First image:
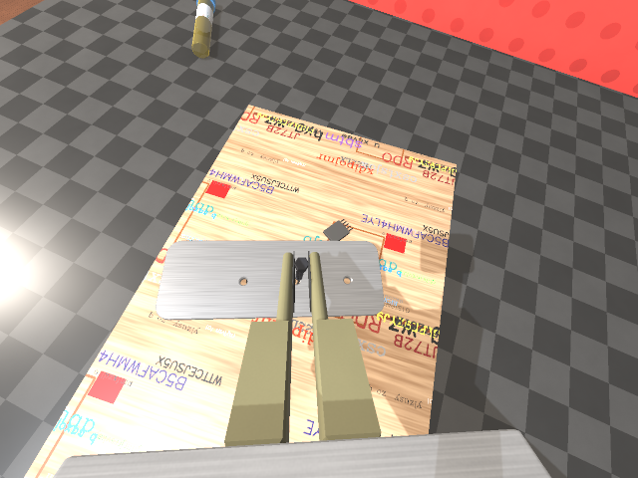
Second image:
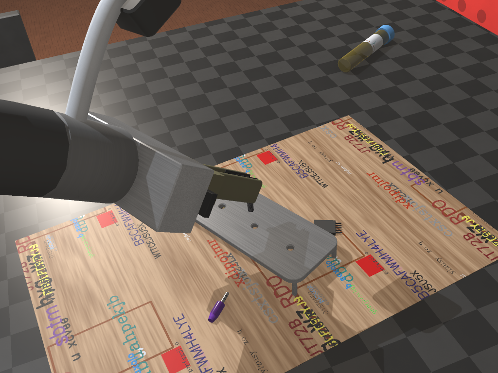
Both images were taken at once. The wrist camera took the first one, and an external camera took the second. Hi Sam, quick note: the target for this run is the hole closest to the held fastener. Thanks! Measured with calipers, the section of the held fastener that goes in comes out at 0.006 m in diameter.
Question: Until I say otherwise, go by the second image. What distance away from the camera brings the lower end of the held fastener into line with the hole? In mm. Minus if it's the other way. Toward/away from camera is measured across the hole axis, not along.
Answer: 4.6
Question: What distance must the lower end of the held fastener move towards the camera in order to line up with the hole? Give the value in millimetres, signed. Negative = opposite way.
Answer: -4.6
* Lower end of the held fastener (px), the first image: (298, 277)
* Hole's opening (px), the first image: (296, 280)
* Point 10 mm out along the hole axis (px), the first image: (296, 277)
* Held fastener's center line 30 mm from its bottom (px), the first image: (301, 267)
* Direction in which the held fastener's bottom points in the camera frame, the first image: [-0.12, 0.37, 0.92]
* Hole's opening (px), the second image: (254, 225)
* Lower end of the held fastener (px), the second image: (250, 210)
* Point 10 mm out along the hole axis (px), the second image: (254, 218)
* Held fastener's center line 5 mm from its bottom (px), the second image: (250, 206)
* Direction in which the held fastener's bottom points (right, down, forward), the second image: [0.08, 0.72, 0.69]
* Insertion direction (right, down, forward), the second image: [0.07, 0.76, 0.65]
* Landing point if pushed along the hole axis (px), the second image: (252, 229)
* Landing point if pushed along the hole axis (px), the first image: (298, 285)
